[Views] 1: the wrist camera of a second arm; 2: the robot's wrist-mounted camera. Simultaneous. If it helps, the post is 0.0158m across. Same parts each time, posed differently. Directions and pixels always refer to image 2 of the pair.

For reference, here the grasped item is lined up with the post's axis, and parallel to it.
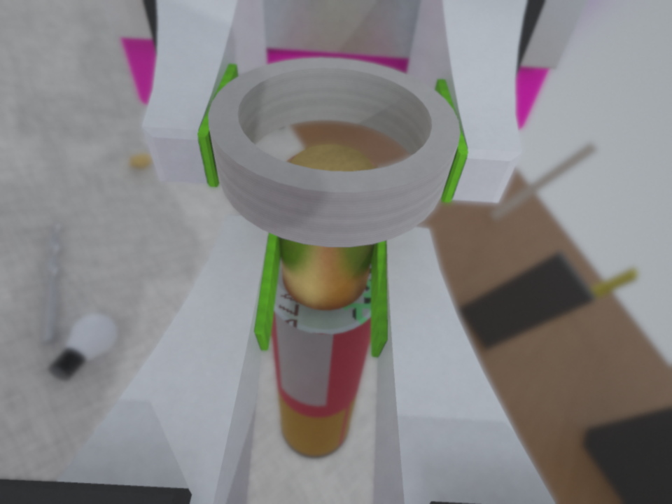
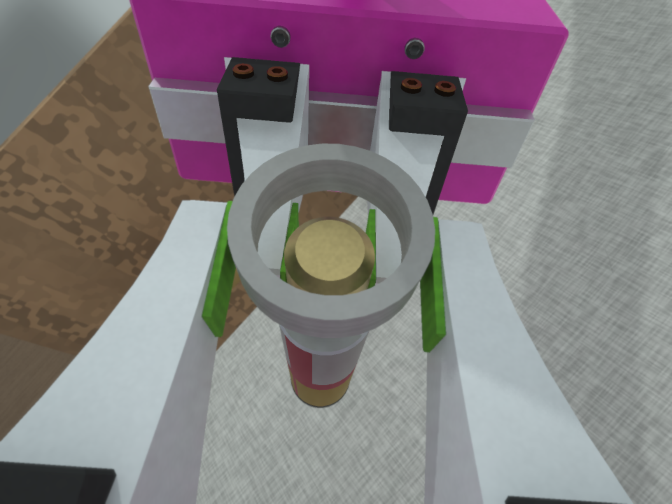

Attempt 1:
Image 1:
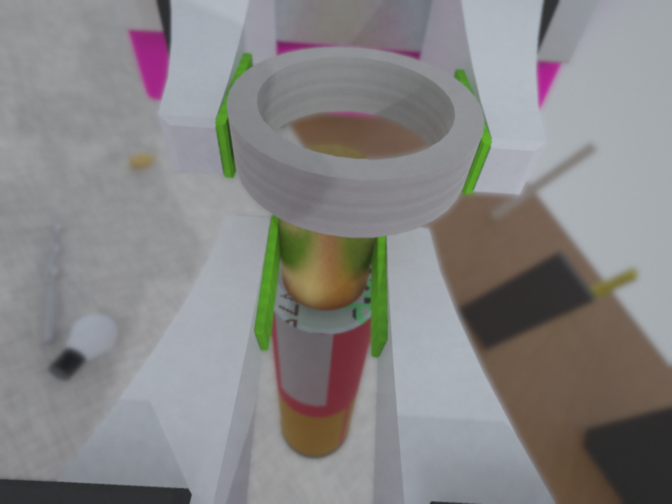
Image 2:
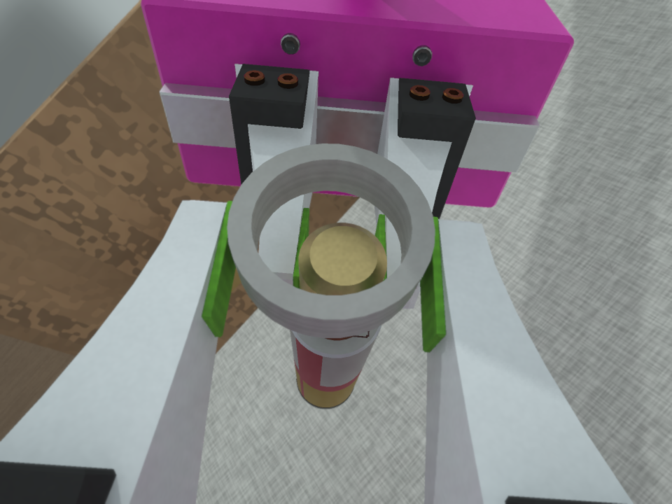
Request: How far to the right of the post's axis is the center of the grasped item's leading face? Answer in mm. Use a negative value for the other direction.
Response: -2.5

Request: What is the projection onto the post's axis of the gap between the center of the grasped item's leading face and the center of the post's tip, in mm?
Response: 1.9

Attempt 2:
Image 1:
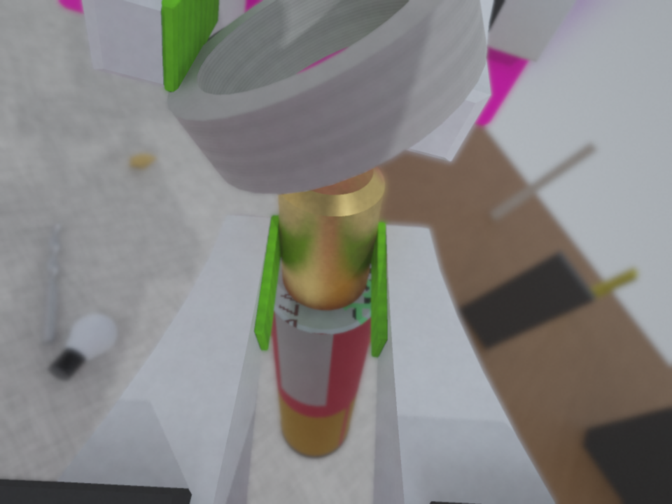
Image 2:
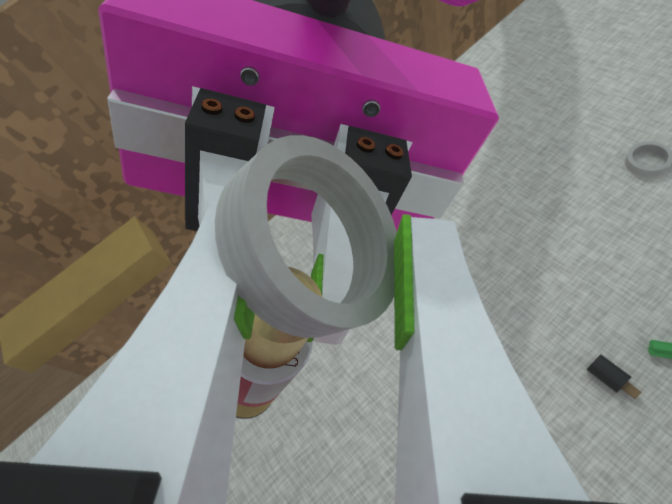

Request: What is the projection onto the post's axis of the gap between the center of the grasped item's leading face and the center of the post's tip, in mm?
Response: 13.3
